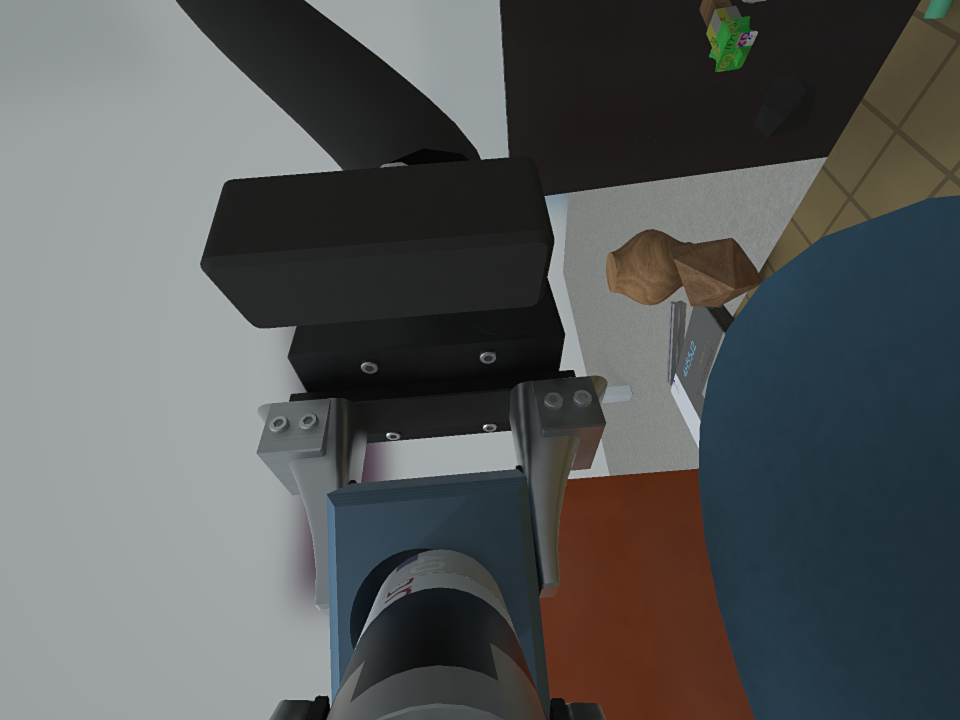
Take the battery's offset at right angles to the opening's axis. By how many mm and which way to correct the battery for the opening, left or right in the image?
4 mm left
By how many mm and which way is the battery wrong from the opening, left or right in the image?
4 mm right
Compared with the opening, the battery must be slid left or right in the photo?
Left
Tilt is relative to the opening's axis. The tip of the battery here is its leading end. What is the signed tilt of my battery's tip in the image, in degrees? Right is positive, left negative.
-4°
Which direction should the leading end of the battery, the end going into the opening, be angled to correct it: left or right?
right
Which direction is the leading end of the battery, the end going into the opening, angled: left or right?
left
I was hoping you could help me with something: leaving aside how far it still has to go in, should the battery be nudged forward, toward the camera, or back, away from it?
back
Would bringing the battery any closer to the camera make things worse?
Yes
